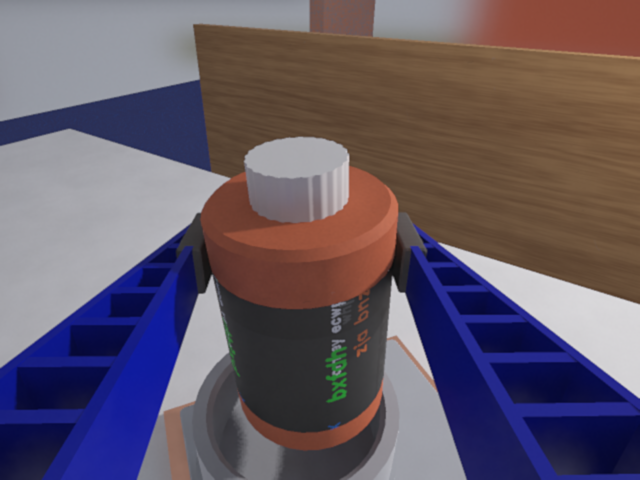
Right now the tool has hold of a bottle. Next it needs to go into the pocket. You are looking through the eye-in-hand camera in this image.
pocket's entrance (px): [296, 401]
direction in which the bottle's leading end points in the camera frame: [0.03, 0.84, 0.55]
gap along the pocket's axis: 5.0 mm
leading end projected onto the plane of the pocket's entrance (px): [310, 392]
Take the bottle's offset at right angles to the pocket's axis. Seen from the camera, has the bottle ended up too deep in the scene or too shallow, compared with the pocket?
Too deep
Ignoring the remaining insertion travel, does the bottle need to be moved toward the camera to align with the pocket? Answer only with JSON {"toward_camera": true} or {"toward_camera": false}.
{"toward_camera": true}
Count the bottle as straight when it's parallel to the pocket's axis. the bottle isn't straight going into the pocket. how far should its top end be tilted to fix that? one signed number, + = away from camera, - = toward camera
+2°
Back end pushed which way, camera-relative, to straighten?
Away from the camera.
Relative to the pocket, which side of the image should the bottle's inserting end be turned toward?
Left
